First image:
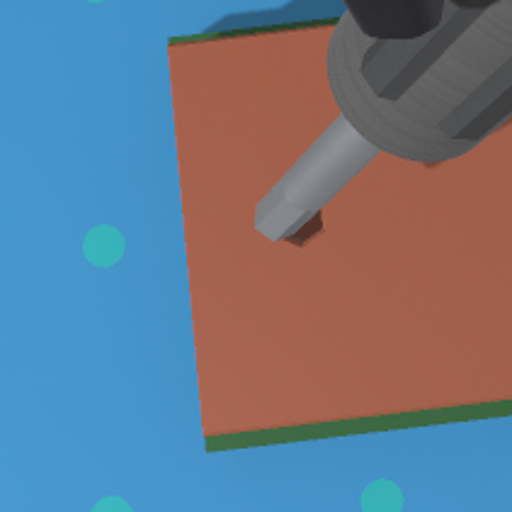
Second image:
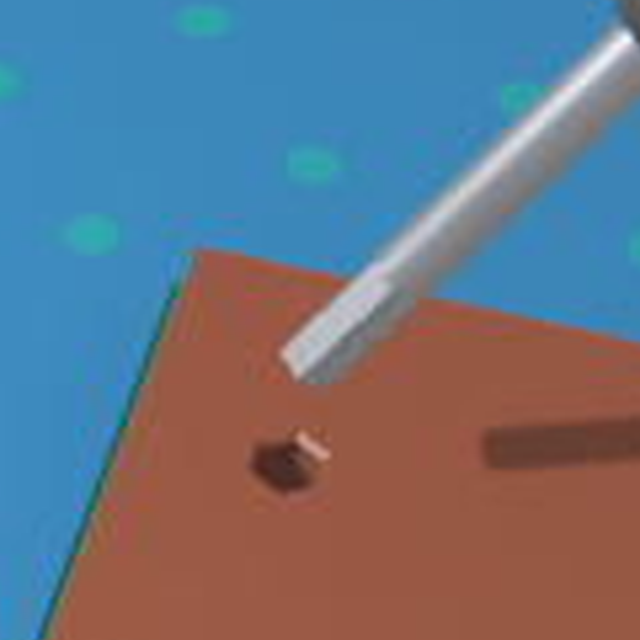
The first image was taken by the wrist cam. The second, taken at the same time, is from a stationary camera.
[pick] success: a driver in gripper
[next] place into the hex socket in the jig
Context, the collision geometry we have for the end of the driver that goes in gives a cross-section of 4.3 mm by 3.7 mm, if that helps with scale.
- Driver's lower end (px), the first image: x=274, y=220
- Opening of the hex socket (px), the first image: x=299, y=217
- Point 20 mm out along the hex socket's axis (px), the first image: x=237, y=206
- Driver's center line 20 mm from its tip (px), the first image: x=343, y=150
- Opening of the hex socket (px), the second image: x=289, y=462
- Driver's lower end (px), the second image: x=303, y=366
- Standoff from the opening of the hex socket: 1.03 cm
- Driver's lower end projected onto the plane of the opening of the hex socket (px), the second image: x=293, y=472
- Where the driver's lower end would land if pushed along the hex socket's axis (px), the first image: x=304, y=225
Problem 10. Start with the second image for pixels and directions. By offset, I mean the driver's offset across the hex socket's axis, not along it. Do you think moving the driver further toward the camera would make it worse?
Yes
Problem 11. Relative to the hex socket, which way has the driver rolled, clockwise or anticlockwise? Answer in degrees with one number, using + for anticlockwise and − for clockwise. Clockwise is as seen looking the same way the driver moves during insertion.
-9
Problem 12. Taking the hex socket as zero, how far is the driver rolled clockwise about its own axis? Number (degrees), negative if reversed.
9
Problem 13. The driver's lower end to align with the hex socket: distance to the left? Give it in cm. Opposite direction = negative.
0.03
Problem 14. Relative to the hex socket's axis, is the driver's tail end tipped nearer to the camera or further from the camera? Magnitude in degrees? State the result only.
Further, 7°
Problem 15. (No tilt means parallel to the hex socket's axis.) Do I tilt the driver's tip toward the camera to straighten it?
No.
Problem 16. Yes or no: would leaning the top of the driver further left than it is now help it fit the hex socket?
yes
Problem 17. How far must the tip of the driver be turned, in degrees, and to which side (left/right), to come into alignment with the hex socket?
34 degrees, right
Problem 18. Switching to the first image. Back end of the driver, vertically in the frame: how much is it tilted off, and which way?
19°, up
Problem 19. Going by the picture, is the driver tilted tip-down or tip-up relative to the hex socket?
tip-down
